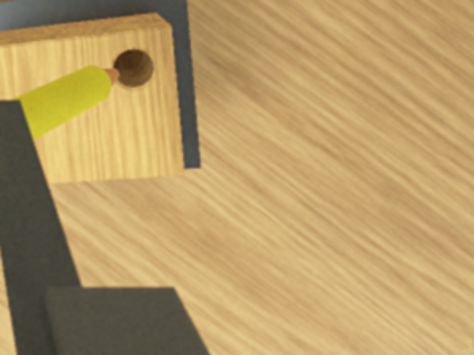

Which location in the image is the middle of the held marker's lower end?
[120, 70]
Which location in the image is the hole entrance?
[133, 68]
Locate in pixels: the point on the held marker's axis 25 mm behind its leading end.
[90, 85]
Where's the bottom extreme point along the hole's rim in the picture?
[132, 88]
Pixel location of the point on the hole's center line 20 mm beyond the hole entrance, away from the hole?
[139, 80]
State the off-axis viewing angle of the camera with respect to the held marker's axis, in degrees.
25
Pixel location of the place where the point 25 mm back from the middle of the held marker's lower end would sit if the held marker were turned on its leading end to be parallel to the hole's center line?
[127, 87]
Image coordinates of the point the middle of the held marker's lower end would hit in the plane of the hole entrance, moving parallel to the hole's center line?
[115, 59]
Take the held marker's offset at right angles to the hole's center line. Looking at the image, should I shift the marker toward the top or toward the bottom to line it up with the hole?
Shift it toward the bottom of the image.
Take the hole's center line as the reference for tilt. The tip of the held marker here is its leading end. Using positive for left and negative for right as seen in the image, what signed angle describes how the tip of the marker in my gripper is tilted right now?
-27°
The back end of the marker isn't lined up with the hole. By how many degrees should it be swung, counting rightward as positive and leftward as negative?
+27°
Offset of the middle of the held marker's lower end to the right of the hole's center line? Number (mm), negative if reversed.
-7.1
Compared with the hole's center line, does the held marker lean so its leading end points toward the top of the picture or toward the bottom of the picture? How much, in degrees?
1° up
